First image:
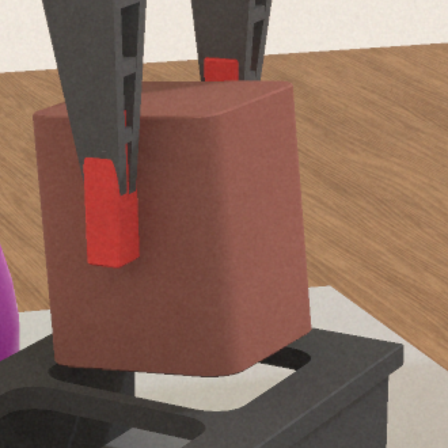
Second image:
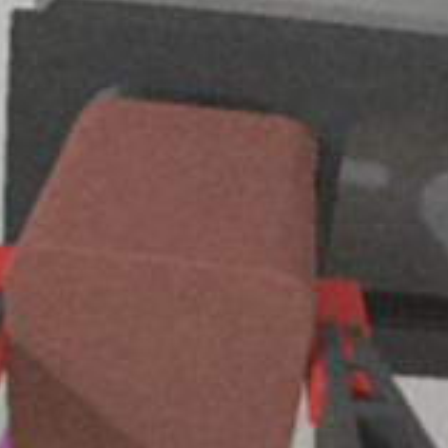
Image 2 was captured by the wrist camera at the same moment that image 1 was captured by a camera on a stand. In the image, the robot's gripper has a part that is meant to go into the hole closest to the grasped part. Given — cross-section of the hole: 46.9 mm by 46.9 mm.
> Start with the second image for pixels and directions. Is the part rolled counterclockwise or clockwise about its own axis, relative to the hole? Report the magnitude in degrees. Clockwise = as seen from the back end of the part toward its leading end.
0.0 deg
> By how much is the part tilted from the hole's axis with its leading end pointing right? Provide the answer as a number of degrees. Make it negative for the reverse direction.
1.0
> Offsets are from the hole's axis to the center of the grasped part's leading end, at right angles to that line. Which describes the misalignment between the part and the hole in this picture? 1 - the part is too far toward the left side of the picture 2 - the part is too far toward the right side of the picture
1
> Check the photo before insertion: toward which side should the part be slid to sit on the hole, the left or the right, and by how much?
The right, 1.1 mm
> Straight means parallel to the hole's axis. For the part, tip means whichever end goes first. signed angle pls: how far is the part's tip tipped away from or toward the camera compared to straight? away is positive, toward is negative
-6.7°
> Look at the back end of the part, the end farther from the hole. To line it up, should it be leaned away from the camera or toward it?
Toward it
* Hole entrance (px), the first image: (179, 364)
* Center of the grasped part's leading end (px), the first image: (183, 346)
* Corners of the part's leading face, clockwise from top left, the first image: (46, 365), (143, 316), (319, 326), (229, 379)
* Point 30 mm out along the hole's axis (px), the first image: (181, 235)
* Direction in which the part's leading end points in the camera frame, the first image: [0.10, 0.98, 0.14]
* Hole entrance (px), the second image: (194, 205)
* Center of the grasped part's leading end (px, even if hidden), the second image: (188, 211)
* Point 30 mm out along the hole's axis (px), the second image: (184, 268)
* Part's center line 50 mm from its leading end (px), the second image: (156, 362)
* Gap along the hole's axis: 4.1 mm
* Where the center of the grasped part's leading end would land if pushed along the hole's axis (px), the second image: (189, 203)
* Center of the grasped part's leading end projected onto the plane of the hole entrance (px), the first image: (183, 363)
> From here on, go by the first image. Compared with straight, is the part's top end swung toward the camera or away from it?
The top end is swung away from the camera.
